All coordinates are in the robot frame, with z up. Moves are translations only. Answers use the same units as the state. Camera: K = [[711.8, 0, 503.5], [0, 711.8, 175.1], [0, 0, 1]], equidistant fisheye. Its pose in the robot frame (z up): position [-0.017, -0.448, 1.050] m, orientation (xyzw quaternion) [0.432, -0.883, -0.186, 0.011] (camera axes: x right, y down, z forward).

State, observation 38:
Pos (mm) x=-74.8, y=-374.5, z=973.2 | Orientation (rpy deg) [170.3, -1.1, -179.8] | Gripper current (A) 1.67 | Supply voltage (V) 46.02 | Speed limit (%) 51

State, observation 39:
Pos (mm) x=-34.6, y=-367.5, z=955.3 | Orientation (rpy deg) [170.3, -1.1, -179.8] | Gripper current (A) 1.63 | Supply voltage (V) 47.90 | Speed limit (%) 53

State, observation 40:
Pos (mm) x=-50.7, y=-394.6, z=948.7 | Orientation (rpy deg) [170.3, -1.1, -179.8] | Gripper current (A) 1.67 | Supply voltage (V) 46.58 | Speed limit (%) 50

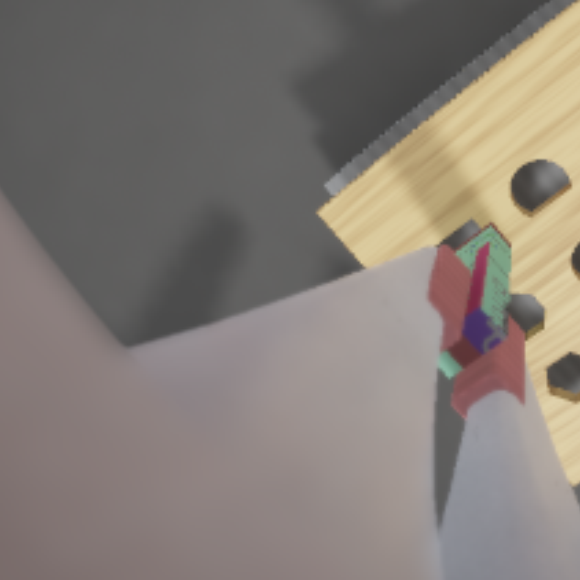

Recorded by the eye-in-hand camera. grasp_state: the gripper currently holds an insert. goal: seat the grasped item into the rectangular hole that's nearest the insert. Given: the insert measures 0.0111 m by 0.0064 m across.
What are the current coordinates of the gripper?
x=-50.7, y=-394.6, z=948.7
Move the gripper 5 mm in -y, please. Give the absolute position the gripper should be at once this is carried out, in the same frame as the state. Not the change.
x=-50.7, y=-399.6, z=948.7
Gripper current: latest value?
1.67 A
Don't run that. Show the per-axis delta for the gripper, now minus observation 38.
x=24.1, y=-20.1, z=-24.5
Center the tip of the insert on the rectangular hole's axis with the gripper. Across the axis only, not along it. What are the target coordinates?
x=-48.4, y=-391.3, z=949.2
